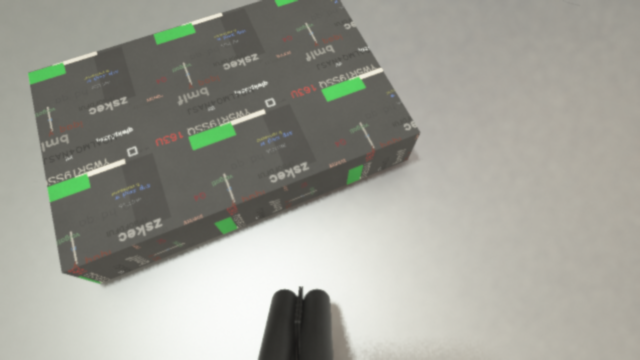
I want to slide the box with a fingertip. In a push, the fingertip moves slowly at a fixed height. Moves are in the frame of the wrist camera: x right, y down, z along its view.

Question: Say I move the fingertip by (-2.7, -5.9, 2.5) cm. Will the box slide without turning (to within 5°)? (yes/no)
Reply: yes

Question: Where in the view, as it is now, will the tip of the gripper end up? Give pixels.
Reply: (237, 140)

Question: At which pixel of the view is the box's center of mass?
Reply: (224, 117)
